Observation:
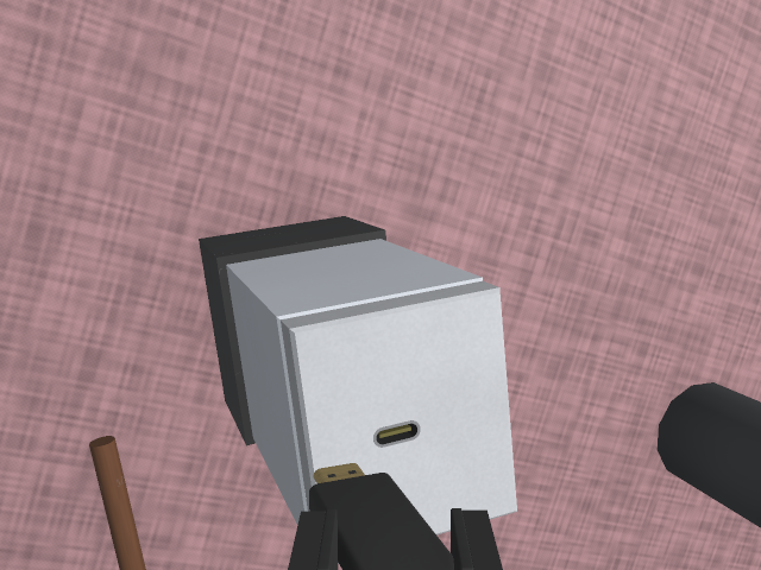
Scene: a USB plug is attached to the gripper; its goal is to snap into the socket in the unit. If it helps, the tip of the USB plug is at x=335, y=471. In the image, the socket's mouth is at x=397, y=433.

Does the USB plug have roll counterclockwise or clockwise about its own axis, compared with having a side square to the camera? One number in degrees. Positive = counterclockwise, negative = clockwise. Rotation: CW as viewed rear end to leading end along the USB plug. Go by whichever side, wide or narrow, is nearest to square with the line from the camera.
-30
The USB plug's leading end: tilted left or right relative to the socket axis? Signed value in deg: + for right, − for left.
-2
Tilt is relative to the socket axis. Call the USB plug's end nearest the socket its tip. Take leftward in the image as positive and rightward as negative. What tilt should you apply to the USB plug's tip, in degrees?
-2°
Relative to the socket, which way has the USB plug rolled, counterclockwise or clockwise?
clockwise
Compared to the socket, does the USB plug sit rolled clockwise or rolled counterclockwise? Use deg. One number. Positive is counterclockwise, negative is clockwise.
-6
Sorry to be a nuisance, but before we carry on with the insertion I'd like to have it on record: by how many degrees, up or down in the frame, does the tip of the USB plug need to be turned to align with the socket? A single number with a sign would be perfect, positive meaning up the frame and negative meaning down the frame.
-5°
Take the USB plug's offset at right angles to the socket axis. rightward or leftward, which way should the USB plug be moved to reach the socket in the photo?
rightward
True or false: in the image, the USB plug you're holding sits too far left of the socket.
True
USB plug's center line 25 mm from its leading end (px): x=389, y=551
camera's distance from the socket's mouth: 16.1 cm
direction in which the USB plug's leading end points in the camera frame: [-0.36, -0.26, 0.90]
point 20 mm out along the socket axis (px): x=436, y=474
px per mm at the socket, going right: 4.8
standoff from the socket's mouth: 14.8 mm
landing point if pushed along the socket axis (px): x=314, y=441
